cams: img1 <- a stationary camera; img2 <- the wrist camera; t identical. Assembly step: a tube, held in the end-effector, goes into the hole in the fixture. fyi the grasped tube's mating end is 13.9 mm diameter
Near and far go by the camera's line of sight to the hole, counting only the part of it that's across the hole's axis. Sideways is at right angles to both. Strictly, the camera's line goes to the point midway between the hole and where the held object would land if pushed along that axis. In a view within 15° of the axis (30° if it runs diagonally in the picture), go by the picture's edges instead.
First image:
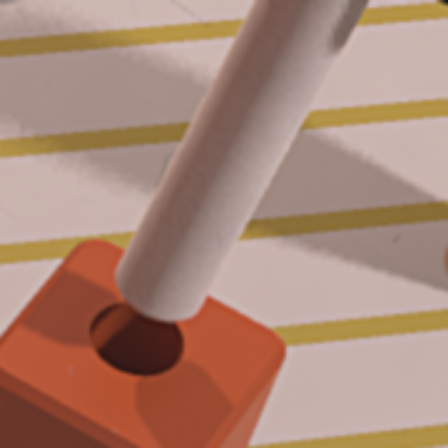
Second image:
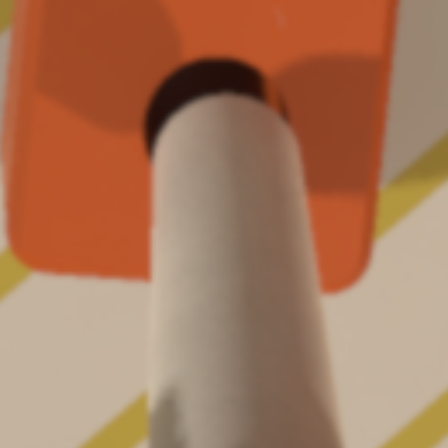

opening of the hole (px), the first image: (136, 338)
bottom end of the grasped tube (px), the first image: (155, 292)
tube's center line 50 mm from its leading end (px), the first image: (296, 28)
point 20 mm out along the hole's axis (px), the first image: (167, 251)
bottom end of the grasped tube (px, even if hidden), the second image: (226, 160)
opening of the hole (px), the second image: (216, 129)
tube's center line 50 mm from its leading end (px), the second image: (244, 428)
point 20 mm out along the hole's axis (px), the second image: (242, 170)
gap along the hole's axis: 9.8 mm
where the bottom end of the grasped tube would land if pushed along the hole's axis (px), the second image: (214, 140)
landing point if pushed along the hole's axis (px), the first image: (141, 334)
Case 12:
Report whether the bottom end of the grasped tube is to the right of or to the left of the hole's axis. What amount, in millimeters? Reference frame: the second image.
left, 0.2 mm
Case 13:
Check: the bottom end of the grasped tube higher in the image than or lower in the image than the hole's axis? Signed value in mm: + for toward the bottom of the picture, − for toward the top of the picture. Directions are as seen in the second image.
1.1
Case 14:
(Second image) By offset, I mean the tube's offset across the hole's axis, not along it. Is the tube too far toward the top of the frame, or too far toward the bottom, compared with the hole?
Too far toward the bottom
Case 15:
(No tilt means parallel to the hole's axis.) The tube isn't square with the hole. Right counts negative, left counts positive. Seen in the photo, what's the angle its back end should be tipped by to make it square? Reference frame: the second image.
-5°
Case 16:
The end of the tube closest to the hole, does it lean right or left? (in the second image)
It leans right.
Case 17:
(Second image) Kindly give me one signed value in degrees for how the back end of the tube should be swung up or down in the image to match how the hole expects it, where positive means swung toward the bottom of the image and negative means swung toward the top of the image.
-11°
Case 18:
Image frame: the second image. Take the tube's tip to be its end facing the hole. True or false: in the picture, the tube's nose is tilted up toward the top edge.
True
